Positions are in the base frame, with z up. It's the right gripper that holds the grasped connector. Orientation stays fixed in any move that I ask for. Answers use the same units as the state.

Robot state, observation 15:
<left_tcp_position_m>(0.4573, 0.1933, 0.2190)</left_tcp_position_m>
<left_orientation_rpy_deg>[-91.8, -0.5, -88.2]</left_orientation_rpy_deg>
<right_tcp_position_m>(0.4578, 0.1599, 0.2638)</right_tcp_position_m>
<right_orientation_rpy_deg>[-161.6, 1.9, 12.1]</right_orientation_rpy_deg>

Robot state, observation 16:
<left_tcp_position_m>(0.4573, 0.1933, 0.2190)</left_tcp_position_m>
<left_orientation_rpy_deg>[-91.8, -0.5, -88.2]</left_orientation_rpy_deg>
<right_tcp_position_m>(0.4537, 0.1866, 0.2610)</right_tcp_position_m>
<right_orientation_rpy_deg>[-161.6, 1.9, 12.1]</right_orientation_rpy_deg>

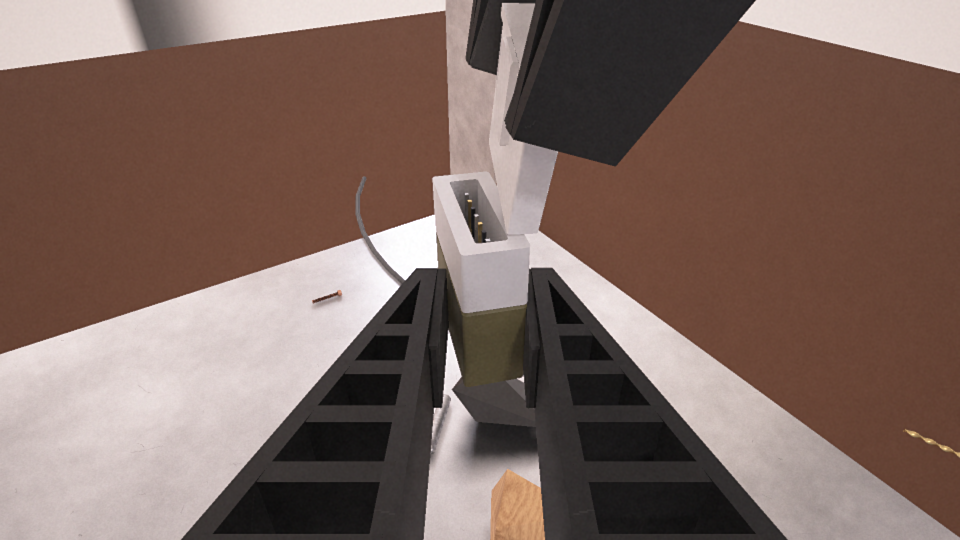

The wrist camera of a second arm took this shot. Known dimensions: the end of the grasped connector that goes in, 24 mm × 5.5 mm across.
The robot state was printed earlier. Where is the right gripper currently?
(0.4537, 0.1866, 0.2610)

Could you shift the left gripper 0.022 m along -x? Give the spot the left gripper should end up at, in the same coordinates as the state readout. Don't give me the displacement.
(0.4353, 0.1933, 0.2190)

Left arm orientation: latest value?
[-91.8, -0.5, -88.2]

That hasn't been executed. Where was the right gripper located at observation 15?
(0.4578, 0.1599, 0.2638)
